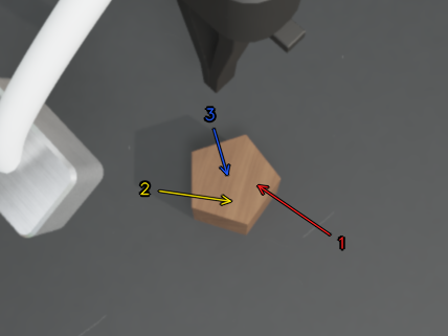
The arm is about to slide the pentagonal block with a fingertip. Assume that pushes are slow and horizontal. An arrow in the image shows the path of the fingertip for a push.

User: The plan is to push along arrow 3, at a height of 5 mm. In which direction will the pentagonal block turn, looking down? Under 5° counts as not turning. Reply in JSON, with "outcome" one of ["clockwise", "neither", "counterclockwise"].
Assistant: {"outcome": "neither"}
